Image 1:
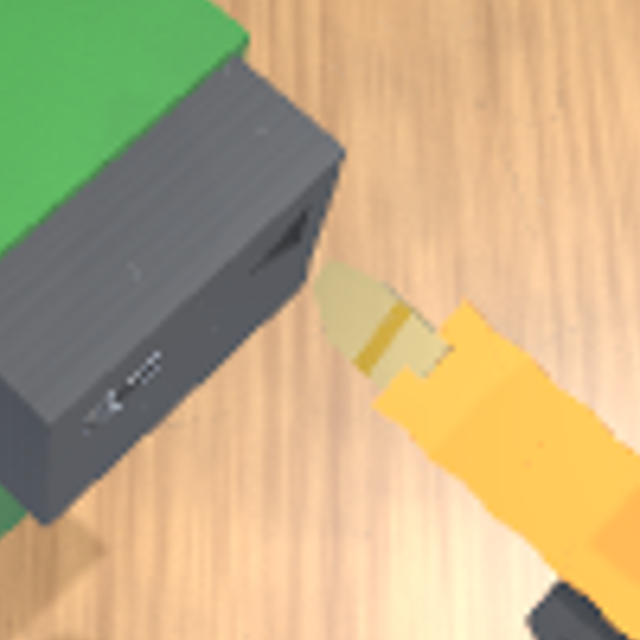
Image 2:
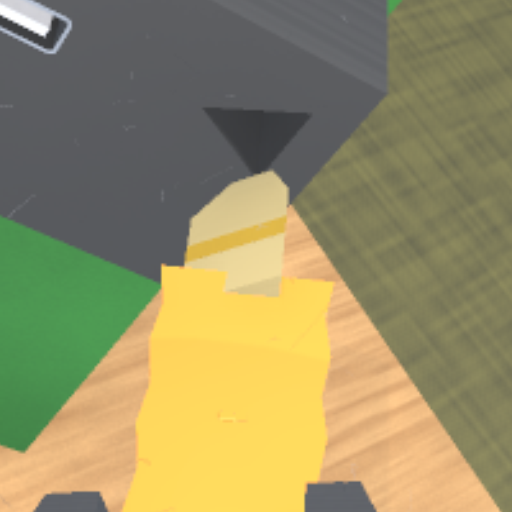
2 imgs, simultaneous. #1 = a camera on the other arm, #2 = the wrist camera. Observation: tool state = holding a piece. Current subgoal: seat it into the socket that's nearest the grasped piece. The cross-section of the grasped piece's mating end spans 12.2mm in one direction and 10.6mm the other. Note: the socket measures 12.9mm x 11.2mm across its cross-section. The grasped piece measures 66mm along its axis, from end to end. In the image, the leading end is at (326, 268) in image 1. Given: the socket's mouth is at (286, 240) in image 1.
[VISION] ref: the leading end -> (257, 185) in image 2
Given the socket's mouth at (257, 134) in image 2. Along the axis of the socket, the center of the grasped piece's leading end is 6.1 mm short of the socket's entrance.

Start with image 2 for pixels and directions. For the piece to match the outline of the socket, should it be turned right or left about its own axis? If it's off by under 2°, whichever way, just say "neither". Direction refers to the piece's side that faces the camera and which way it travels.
right
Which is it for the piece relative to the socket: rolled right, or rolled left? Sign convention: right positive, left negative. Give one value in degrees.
-27
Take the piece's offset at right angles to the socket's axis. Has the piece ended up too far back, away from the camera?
Yes
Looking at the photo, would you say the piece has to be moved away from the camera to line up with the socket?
No
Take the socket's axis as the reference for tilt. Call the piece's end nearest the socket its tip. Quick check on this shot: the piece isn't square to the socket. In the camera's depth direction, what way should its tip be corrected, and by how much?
Toward the camera, 3°
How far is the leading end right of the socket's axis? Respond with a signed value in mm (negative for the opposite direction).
0.6
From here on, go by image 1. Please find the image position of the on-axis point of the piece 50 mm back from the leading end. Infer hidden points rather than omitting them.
(606, 519)
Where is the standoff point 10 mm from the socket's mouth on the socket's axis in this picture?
(342, 289)
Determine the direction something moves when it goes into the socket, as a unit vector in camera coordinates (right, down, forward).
[-0.71, -0.61, 0.35]
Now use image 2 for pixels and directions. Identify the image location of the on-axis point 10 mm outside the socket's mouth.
(251, 194)
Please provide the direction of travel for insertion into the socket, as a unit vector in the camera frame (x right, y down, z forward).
[0.01, -0.79, 0.61]
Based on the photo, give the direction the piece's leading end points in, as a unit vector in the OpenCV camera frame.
[0.01, -0.76, 0.65]
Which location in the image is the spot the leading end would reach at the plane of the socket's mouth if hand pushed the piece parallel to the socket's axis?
(260, 149)
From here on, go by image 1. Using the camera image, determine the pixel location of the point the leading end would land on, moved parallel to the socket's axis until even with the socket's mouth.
(292, 238)
